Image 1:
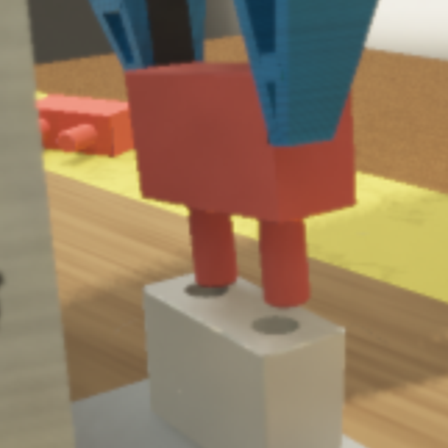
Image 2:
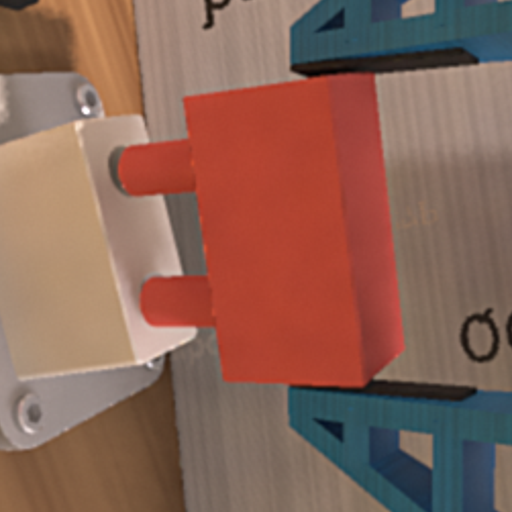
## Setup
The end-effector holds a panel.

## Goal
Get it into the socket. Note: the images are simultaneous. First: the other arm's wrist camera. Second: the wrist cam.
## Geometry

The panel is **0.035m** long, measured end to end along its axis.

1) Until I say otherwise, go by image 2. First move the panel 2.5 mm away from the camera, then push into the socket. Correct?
Not yet. Tilt the panel's back end 8° up in the image, pivoting on its leading end. Then make that move, and slide it straight in.

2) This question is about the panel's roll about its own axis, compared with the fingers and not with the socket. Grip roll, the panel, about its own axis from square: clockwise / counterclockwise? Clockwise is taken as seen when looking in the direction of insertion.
counterclockwise

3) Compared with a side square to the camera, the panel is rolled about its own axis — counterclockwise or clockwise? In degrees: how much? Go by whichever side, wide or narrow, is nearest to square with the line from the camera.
9° counterclockwise
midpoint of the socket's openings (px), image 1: (239, 306)
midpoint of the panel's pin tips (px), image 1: (250, 292)
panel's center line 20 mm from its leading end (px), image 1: (239, 169)
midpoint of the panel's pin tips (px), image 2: (141, 237)
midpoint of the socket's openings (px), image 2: (141, 234)
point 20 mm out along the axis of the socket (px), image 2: (256, 208)
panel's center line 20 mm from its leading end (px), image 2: (263, 230)
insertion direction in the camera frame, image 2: [-0.84, 0.17, 0.51]
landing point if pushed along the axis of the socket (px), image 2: (131, 239)
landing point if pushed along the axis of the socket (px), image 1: (251, 302)

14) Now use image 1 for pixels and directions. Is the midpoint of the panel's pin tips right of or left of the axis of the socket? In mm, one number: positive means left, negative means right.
-1.9

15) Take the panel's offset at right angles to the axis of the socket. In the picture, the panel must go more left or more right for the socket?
More left
